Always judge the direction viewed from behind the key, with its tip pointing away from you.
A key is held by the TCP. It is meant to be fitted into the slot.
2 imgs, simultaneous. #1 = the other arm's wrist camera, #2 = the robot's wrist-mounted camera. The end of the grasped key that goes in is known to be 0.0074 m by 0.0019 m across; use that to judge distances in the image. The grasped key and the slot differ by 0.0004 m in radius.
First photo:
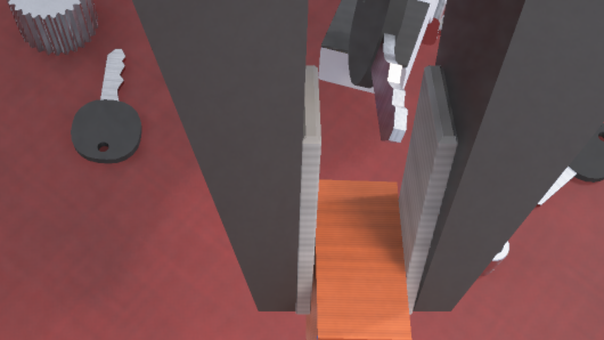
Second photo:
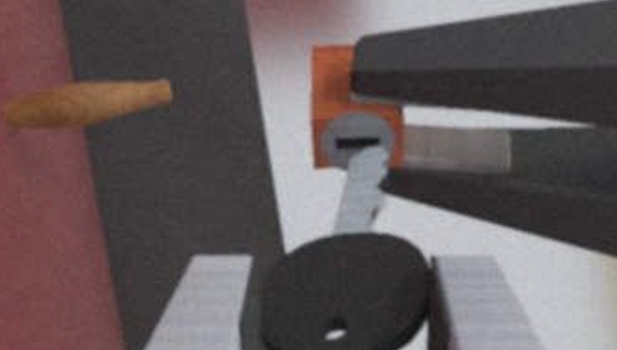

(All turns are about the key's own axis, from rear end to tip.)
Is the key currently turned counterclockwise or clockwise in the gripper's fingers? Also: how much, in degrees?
counterclockwise, 12°
